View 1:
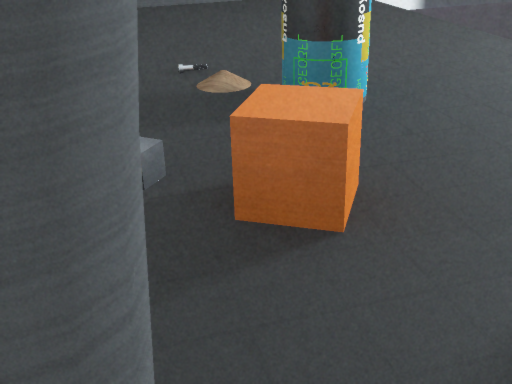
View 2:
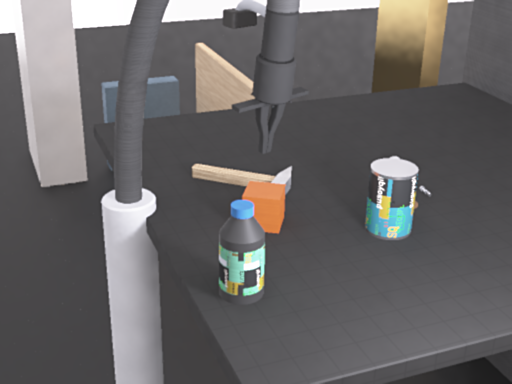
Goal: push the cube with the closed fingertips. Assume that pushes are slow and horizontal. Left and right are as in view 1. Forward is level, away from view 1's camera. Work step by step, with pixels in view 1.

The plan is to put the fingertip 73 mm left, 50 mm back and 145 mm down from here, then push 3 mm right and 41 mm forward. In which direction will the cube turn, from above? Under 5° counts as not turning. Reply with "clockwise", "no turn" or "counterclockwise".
Center of mass: (300, 153)
Path: (299, 235) to (299, 196)
The line of the push goes through the center of mass.
That leaves almost no lever to turn it.
Answer: no turn
